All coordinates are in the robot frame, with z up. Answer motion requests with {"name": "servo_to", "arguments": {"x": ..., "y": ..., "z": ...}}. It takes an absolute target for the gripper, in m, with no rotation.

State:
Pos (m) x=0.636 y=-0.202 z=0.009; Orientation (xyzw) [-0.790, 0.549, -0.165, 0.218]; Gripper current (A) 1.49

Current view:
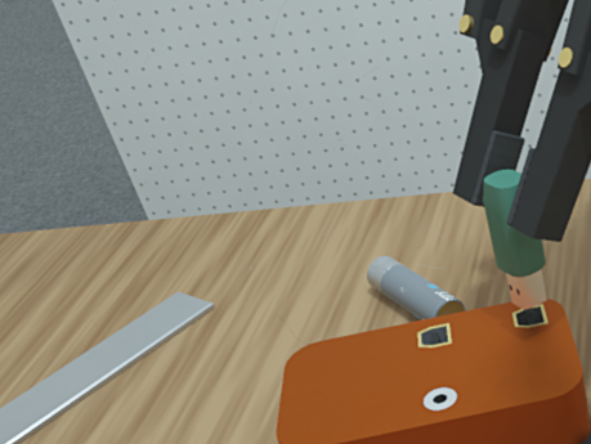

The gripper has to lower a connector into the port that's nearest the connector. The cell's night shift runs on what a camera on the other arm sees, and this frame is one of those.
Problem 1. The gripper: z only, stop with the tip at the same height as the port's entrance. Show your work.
Now at x=0.636 y=-0.202 z=0.009
Move by x=0.000 y=0.000 z=-0.004
x: 0.636 + 0.000 = 0.636
y: -0.202 + 0.000 = -0.202
z: 0.009 - 0.004 = 0.005
So: {"name": "servo_to", "arguments": {"x": 0.636, "y": -0.202, "z": 0.005}}
